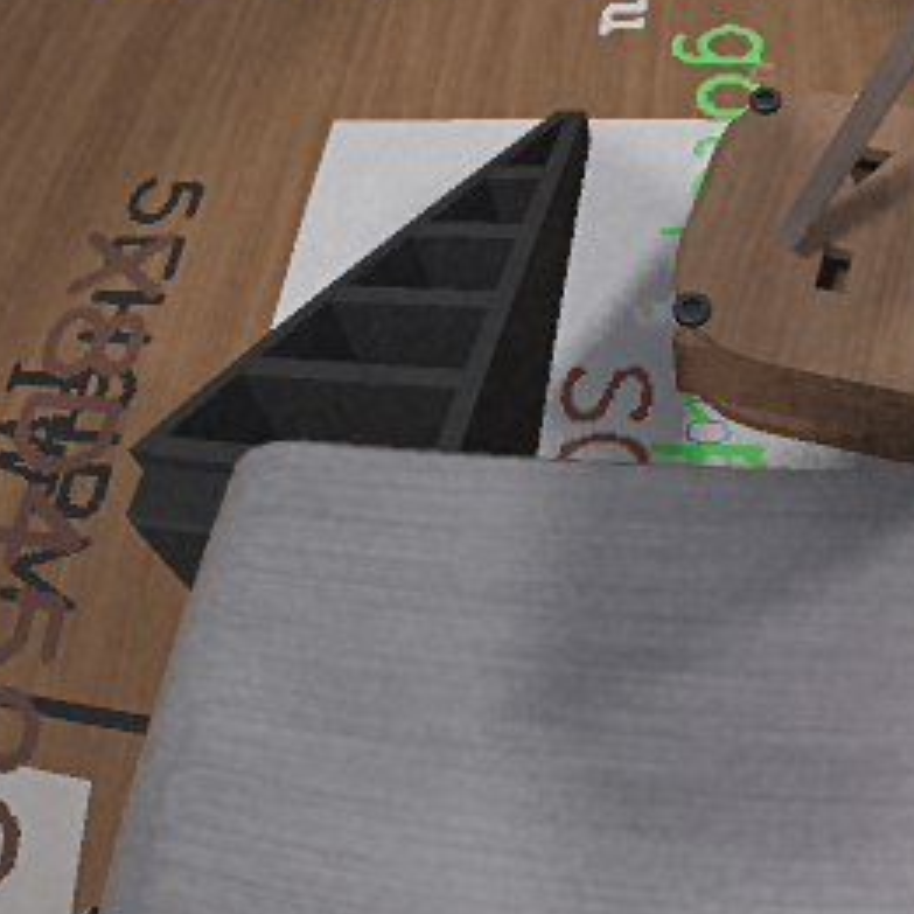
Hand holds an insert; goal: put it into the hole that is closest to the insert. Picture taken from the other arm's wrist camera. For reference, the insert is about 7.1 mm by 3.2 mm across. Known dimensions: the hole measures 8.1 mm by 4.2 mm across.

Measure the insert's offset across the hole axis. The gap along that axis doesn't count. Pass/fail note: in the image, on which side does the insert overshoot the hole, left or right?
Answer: Left

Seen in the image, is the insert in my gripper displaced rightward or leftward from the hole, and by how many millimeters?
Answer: Leftward, 6 mm

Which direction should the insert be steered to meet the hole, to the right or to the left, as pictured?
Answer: It should be steered to the right.

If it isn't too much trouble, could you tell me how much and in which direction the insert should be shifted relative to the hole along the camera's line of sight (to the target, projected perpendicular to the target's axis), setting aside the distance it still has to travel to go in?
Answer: 1 mm away from the camera

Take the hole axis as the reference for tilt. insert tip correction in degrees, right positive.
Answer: 15

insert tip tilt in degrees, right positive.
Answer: -15

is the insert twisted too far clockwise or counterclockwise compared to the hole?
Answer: clockwise

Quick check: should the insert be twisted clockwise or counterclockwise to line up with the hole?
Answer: counterclockwise

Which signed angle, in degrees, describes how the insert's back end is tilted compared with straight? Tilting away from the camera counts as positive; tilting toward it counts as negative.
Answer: -9°

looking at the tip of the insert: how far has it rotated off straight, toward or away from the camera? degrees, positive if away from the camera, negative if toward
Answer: +9°
